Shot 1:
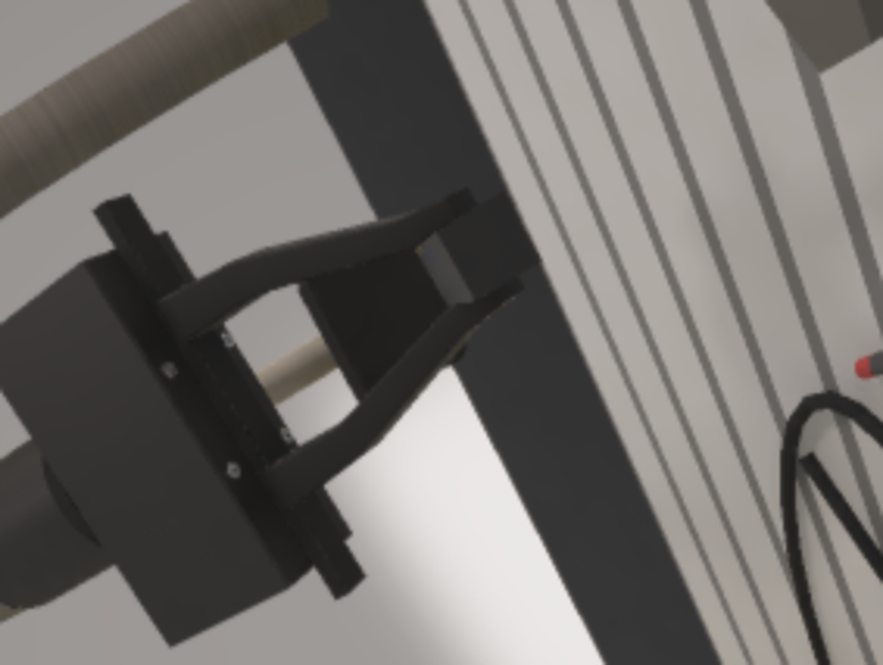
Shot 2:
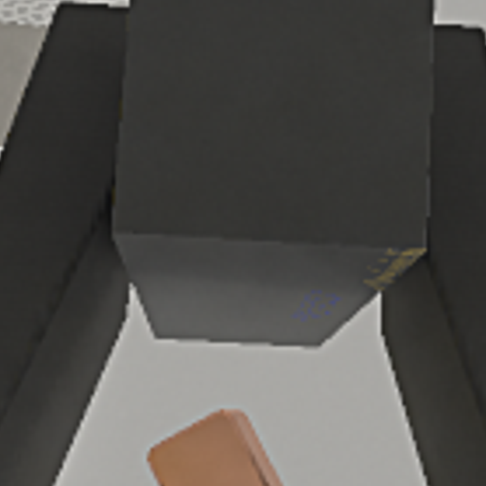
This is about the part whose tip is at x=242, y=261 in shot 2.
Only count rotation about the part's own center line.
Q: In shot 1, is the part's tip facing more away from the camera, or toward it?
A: Toward
